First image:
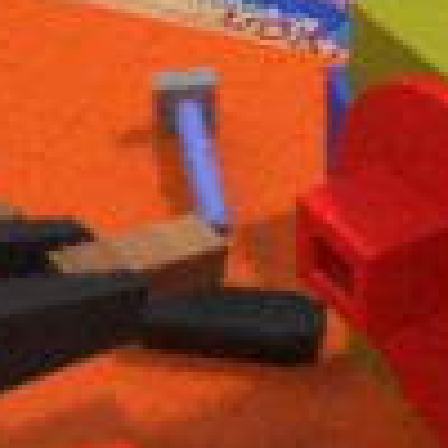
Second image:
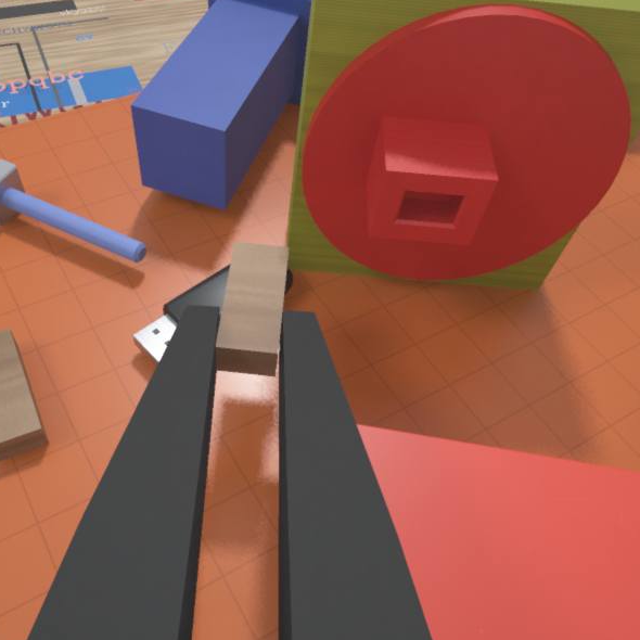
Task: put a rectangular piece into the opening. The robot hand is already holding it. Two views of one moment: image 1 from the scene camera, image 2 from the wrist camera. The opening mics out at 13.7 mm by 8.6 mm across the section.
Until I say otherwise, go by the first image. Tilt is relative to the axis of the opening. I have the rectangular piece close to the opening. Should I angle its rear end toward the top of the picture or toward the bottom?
Bottom
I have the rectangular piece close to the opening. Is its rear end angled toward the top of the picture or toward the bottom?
Top
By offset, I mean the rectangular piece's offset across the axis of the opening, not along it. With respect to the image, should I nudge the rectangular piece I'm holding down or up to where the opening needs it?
down
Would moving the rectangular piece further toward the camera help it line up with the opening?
Yes
